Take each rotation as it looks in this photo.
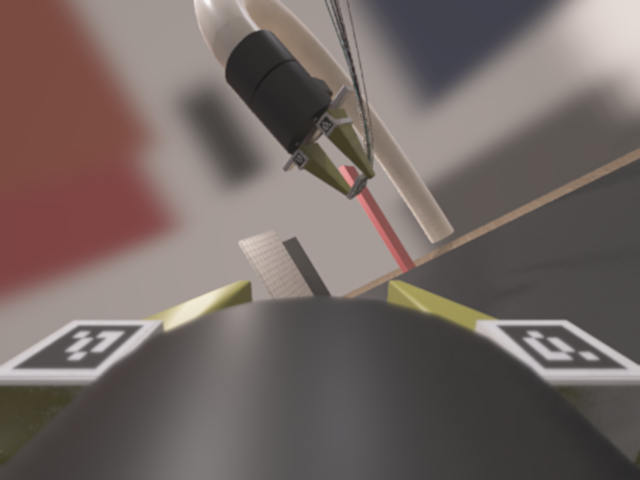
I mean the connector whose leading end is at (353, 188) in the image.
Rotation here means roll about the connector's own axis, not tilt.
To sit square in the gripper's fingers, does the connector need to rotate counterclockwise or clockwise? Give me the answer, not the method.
Clockwise
